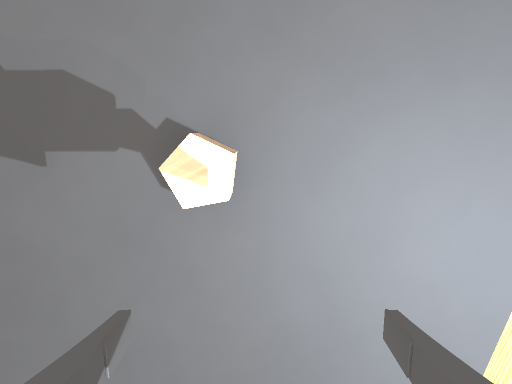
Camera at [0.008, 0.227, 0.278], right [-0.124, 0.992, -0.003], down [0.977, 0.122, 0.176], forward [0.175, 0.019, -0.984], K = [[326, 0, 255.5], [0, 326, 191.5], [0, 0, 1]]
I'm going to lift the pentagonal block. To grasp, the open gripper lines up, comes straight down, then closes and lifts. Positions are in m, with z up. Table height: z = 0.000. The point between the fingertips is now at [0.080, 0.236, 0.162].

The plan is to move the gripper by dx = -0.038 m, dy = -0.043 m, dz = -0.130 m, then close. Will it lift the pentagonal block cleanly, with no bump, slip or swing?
Yes.
